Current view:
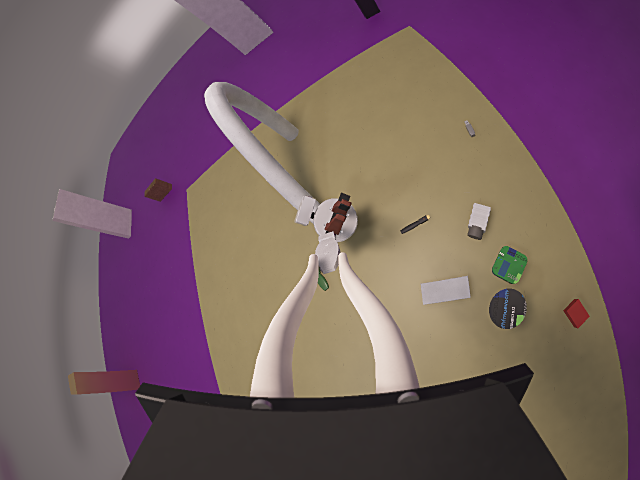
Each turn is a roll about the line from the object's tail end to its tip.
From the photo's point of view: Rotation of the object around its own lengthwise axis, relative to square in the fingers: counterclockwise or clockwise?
counterclockwise
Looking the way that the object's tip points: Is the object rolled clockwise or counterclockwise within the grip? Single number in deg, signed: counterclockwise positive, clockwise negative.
16.0
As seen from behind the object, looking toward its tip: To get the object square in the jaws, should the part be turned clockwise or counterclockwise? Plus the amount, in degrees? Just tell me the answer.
16.0° clockwise
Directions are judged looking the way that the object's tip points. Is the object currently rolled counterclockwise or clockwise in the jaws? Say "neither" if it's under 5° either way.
counterclockwise
